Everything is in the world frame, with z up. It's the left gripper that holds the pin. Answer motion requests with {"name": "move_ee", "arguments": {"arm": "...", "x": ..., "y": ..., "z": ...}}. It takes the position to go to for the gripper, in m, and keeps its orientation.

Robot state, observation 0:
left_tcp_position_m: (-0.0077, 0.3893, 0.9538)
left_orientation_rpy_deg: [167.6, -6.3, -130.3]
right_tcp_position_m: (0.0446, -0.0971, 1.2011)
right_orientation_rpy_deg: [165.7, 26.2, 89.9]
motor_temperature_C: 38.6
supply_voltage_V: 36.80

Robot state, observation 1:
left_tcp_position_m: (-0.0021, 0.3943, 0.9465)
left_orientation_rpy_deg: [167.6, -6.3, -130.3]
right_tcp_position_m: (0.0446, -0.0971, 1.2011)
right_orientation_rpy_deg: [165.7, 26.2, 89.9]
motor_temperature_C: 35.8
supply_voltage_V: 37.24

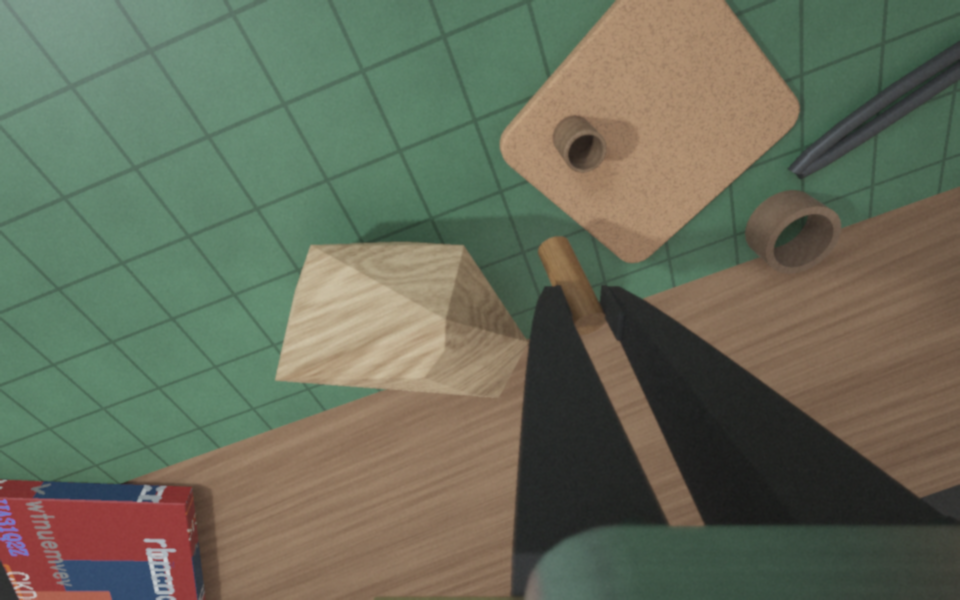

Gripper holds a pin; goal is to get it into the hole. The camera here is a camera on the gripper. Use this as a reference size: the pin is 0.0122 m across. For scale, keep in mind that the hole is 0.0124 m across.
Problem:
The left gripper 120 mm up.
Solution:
{"name": "move_ee", "arguments": {"arm": "left", "x": -0.0021, "y": 0.3943, "z": 1.0665}}
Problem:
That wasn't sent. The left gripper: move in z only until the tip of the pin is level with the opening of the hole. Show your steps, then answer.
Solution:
Now at (-0.0021, 0.3943, 0.9465)
Move by (0.0000, 0.0000, -0.0034)
x: -0.0021 + 0.0000 = -0.0021
y: 0.3943 + 0.0000 = 0.3943
z: 0.9465 - 0.0034 = 0.9431
Final answer: {"name": "move_ee", "arguments": {"arm": "left", "x": -0.0021, "y": 0.3943, "z": 0.9431}}
